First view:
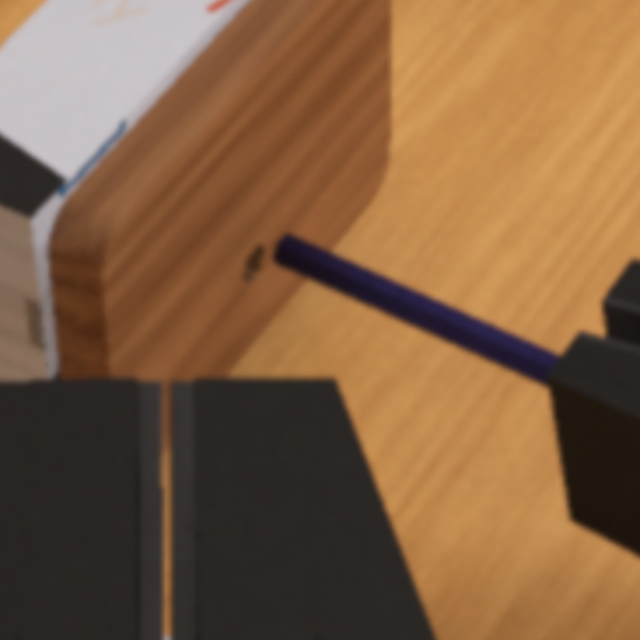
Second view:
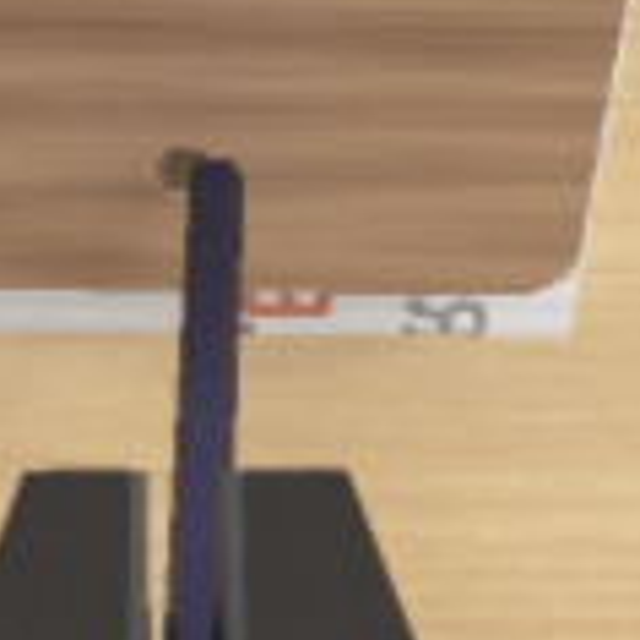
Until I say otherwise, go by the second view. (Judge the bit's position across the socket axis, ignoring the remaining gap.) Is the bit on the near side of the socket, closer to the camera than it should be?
Yes
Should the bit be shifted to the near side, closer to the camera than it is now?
No
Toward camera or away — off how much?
1.2 mm toward the camera.
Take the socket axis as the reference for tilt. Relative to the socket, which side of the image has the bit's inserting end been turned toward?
Right
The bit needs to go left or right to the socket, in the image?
Left
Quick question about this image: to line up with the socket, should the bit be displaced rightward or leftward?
It should be displaced leftward.
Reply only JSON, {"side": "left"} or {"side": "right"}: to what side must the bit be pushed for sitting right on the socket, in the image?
{"side": "left"}
